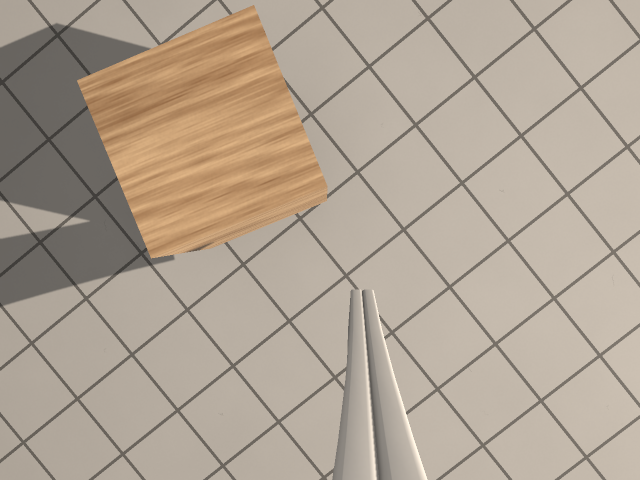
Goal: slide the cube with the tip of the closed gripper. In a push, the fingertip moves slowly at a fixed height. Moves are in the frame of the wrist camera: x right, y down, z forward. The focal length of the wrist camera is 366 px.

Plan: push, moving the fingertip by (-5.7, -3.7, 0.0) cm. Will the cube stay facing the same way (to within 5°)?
No.

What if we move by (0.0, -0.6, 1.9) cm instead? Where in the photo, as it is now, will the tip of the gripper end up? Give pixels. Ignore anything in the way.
(353, 280)

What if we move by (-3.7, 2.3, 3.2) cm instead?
(253, 352)

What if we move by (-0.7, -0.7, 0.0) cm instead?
(336, 281)

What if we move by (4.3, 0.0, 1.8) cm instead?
(479, 296)
